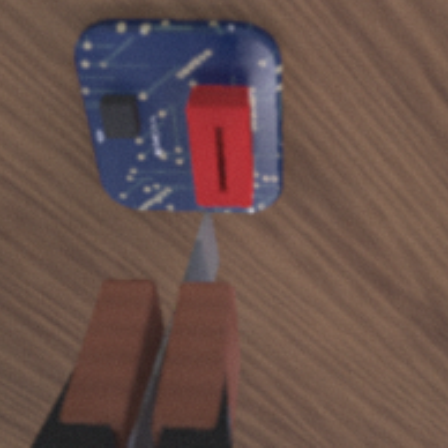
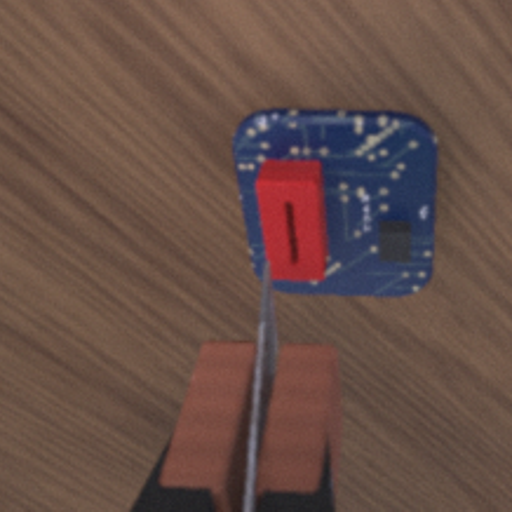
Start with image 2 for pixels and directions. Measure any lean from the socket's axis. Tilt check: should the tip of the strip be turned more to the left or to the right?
right
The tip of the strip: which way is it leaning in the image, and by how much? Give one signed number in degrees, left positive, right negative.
8°
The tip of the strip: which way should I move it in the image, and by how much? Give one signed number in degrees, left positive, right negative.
-8°
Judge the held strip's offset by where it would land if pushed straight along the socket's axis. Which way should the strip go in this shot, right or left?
It should go right.
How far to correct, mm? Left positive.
-0.9 mm
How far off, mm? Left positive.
0.9 mm
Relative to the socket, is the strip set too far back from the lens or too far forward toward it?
Too far forward toward the lens, 1.4 mm.
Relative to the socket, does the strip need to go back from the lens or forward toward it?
Back from the lens, 1.4 mm.
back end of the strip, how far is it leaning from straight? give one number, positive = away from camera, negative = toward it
-10°
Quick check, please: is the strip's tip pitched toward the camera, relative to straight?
No
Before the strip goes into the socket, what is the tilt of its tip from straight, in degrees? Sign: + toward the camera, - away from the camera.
-10°
